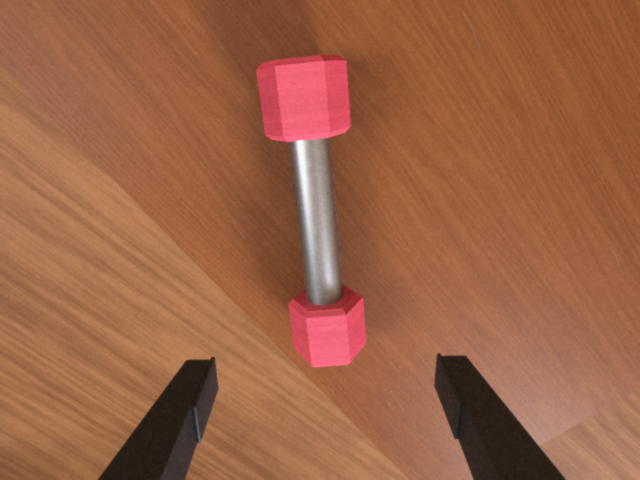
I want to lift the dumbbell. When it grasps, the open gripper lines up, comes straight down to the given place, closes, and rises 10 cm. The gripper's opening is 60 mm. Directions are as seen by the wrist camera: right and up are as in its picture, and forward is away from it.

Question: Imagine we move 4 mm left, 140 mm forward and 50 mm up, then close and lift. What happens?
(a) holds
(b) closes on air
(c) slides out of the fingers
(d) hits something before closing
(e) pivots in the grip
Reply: a
